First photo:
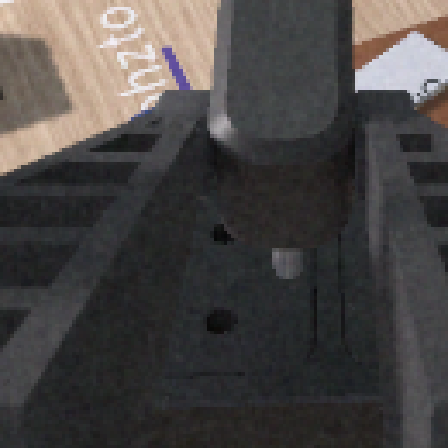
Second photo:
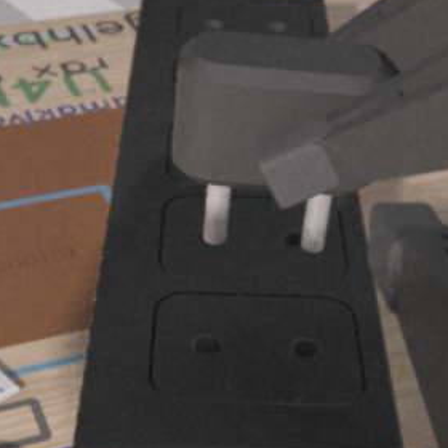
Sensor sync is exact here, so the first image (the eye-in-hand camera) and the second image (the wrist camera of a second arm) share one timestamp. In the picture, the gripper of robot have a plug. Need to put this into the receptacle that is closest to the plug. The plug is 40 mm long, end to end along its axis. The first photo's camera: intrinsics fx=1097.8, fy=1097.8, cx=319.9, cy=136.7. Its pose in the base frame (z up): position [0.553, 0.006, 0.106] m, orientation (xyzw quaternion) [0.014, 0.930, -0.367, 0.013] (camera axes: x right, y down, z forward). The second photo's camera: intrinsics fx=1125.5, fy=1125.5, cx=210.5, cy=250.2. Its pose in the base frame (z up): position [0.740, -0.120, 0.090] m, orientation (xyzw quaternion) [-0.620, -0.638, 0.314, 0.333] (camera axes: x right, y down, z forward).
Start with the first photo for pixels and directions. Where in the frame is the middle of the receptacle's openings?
[223, 274]
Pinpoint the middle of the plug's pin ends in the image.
[289, 220]
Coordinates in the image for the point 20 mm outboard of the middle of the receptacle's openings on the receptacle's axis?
[211, 201]
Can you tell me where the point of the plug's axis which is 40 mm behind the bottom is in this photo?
[283, 48]
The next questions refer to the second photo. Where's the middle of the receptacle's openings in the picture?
[256, 345]
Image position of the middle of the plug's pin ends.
[263, 244]
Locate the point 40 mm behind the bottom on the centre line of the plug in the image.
[287, 52]
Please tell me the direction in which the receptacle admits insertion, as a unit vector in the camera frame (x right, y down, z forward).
[-0.04, 0.81, 0.58]
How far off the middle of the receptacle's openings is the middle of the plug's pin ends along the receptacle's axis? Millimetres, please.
15 mm
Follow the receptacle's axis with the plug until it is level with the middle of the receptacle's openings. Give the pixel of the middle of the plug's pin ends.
[258, 305]
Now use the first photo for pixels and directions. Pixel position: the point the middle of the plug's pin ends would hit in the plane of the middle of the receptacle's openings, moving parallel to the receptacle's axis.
[294, 275]
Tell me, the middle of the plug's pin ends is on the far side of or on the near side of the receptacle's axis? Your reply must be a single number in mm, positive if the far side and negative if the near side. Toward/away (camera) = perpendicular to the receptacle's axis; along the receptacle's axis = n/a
-2
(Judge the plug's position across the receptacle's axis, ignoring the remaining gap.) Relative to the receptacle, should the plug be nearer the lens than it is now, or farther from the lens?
Farther
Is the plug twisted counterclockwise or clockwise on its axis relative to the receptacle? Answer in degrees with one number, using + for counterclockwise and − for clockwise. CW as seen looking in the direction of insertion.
-1
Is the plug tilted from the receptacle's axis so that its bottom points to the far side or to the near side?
far side
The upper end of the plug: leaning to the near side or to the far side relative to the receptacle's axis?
near side
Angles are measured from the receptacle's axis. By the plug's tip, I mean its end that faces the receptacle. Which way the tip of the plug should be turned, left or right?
It should be turned to the right.
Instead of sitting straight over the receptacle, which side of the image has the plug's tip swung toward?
Left
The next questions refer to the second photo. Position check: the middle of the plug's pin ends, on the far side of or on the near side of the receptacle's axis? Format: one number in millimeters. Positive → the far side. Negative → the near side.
12
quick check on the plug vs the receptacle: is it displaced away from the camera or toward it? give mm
away from the camera, 12 mm
